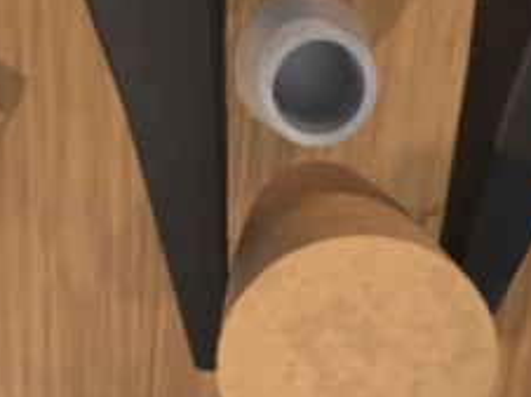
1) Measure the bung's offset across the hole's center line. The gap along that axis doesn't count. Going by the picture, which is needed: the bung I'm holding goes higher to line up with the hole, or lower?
higher
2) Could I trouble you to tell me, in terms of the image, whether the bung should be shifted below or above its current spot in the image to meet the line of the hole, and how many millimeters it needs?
Above, 5.9 mm
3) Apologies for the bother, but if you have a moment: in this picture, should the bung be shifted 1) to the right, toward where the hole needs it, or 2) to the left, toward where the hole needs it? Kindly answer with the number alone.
1
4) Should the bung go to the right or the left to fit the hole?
It should go to the right.
